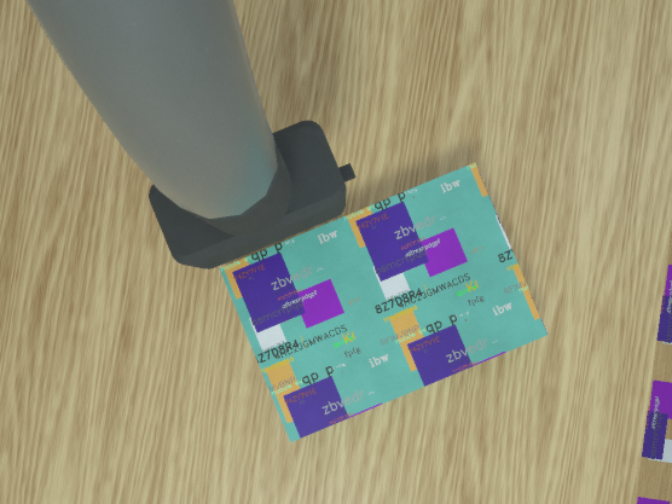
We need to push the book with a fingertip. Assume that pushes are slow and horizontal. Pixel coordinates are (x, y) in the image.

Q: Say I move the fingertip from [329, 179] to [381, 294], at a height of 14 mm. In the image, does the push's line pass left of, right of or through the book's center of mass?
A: Through it

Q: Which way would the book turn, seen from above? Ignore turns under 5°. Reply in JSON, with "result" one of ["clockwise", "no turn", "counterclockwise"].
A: {"result": "no turn"}
